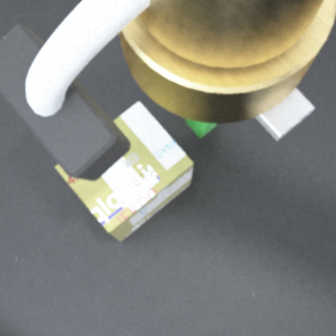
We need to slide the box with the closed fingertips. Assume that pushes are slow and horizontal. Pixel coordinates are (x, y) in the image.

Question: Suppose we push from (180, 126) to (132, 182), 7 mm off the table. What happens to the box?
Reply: It slides along with almost no turn.
